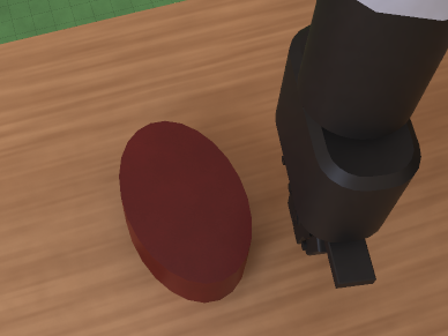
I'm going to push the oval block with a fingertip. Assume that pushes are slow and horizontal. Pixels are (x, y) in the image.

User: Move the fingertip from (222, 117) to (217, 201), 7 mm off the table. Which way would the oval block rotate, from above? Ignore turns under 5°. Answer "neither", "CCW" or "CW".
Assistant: CW
